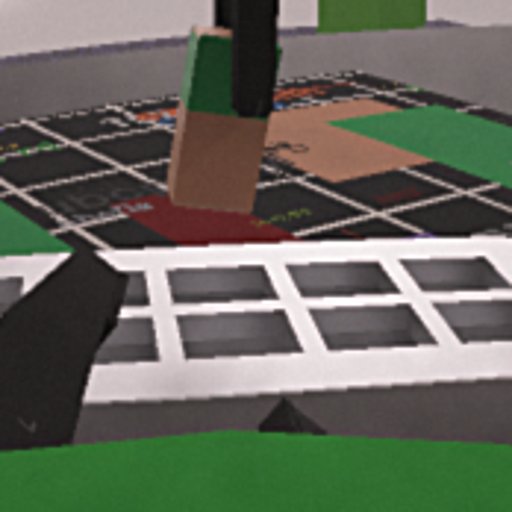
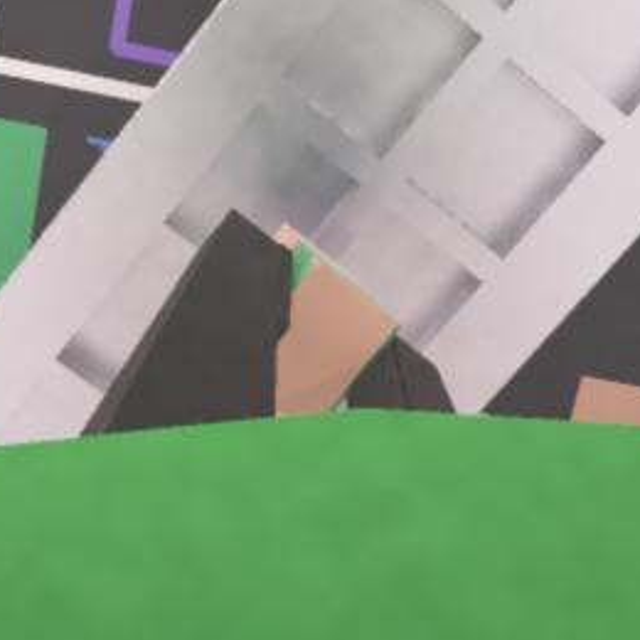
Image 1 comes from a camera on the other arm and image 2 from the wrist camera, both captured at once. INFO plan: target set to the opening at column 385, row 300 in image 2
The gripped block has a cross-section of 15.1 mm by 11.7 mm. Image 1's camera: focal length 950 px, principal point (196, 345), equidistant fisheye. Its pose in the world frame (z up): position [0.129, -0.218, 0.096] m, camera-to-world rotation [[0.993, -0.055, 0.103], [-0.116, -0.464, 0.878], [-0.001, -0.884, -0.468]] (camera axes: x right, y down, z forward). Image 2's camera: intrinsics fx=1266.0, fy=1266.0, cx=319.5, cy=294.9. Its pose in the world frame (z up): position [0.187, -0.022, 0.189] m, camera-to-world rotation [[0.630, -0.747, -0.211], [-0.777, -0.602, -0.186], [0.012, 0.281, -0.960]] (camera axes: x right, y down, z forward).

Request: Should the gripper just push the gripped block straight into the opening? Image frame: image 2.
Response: No. Swing the gripped block's back end 6° to the left and 6° away from the viewer, pivoting on its tip. Move the gripped block 13.4 mm to the right and 7.9 mm away from the viewer. Then guide it straight in.
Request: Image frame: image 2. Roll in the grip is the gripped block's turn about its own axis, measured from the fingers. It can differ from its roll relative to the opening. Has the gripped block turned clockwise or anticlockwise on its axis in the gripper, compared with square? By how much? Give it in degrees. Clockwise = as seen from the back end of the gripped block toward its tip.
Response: 0°
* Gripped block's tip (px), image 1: (207, 200)
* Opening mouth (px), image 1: (237, 333)
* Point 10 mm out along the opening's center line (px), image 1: (238, 283)
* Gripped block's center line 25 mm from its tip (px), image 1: (229, 72)
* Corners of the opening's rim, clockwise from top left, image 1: (174, 314), (284, 309), (304, 353), (184, 359)
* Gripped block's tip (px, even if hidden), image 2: (283, 297)
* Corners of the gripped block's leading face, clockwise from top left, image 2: (285, 229), (350, 279), (282, 365), (217, 316)
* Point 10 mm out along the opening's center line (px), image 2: (390, 321)
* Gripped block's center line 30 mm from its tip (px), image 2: (309, 346)
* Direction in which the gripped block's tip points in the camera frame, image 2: [-0.11, -0.16, 0.98]
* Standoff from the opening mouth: 20.9 mm
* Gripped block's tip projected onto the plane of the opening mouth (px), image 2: (286, 255)
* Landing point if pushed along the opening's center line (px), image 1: (207, 299)
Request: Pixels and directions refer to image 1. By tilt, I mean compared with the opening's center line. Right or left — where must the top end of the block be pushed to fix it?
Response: It must be pushed to the left.
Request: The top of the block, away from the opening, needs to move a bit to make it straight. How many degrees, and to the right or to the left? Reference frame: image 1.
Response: 9° to the left
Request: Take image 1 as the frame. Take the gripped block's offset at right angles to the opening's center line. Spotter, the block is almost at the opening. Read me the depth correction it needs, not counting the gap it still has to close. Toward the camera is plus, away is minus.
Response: +14.4 mm
